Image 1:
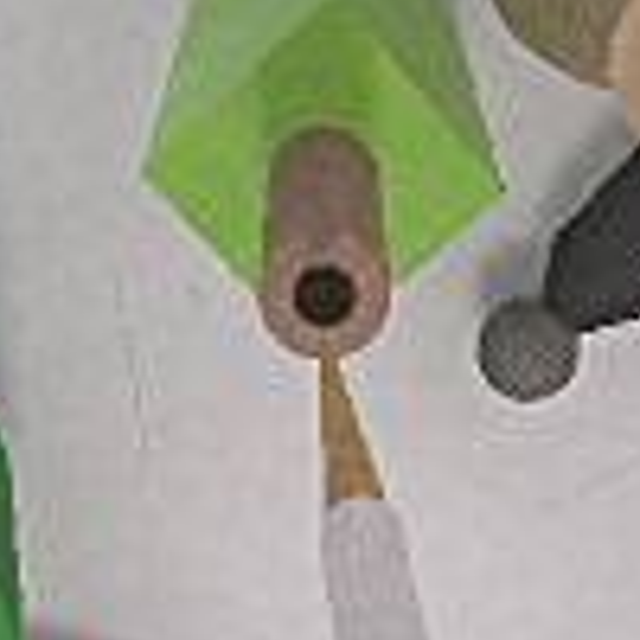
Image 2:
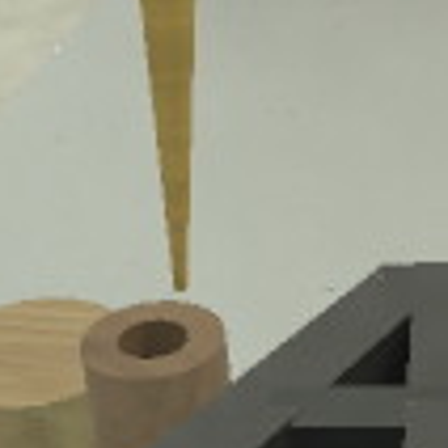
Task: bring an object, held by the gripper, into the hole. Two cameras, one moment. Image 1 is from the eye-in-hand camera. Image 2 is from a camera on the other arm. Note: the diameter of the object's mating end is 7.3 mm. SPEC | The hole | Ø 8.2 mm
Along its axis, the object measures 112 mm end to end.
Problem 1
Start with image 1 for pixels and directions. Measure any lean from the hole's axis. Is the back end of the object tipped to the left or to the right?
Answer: right
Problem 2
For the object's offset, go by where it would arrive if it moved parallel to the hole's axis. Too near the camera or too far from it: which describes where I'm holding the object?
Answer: Too far from it.
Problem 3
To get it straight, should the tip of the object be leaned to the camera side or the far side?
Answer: Lean it 3.8° to the far side.
